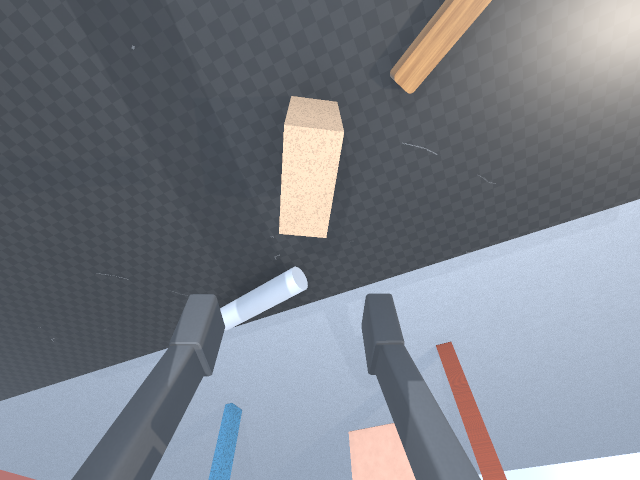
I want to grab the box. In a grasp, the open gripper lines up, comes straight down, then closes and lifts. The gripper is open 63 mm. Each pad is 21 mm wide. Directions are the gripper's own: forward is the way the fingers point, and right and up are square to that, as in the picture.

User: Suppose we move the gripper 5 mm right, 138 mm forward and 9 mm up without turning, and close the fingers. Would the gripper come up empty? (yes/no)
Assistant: no

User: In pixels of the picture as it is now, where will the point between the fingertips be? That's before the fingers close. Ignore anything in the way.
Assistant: (309, 163)

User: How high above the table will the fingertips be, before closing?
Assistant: 30 mm
